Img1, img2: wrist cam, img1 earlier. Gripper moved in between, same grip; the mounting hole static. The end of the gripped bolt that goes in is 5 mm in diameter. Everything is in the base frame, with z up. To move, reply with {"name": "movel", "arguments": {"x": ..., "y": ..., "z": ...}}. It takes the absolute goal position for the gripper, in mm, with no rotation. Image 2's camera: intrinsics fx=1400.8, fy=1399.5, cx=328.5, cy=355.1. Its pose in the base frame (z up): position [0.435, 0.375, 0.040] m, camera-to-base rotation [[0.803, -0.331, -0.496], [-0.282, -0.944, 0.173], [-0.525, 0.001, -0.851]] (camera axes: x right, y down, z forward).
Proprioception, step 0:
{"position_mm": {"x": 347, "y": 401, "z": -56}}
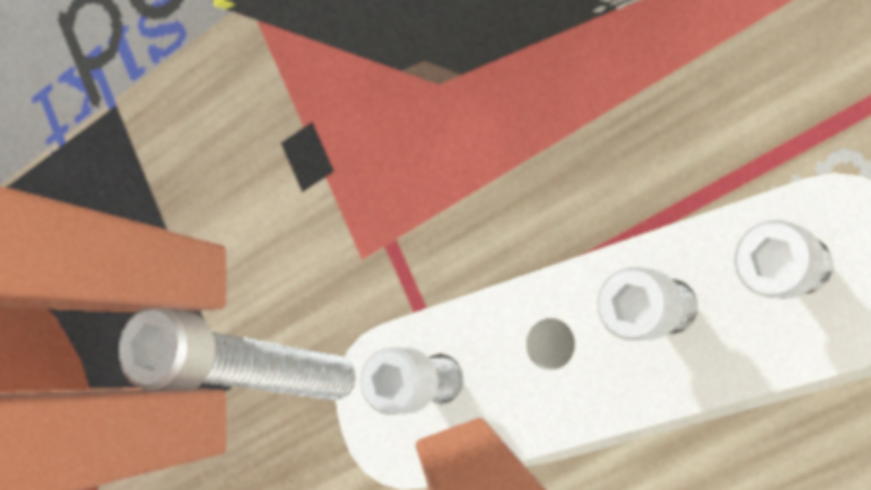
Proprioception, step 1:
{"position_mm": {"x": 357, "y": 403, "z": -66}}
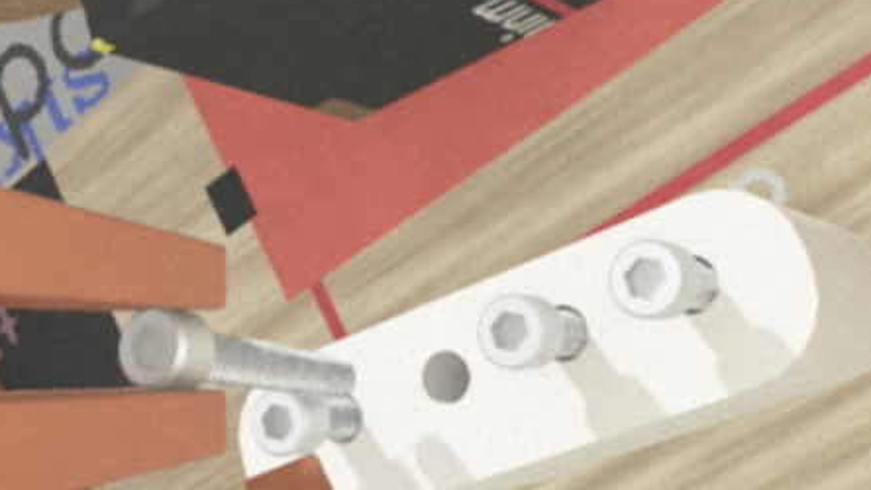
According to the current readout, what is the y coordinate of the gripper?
403 mm
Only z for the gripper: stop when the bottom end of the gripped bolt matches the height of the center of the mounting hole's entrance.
{"name": "movel", "arguments": {"x": 357, "y": 403, "z": -75}}
